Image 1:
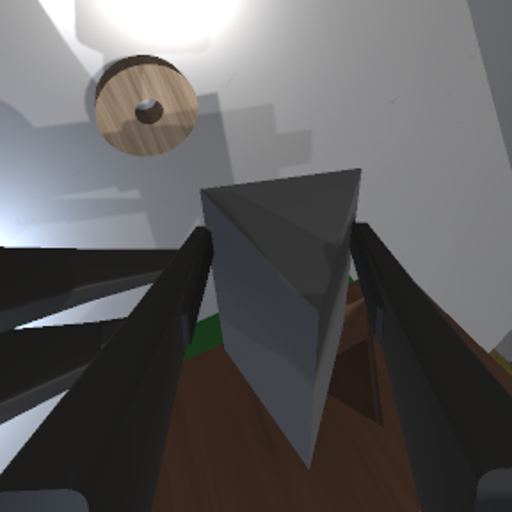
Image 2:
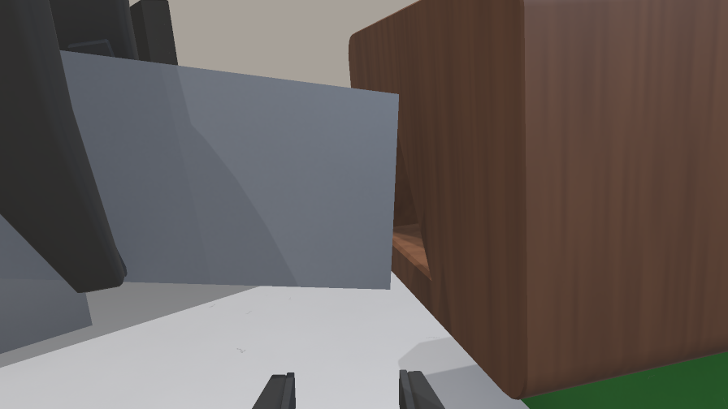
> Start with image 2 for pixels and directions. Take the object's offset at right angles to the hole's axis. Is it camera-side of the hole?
Yes.
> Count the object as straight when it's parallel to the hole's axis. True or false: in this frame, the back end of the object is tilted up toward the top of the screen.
True
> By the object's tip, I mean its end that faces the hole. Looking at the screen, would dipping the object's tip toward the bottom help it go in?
No
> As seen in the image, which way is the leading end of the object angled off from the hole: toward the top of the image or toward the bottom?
bottom
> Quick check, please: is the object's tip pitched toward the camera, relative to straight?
No
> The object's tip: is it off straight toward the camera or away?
Away, by 2.6°.
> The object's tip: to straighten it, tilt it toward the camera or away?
Toward, by 2.6°.
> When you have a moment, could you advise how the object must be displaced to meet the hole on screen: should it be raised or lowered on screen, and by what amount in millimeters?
Lowered, 2.6 mm
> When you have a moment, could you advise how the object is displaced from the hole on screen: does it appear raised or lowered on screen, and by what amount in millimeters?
Raised, 2.6 mm
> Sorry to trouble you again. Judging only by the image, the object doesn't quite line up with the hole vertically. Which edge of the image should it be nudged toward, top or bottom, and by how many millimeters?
Bottom, 2.6 mm
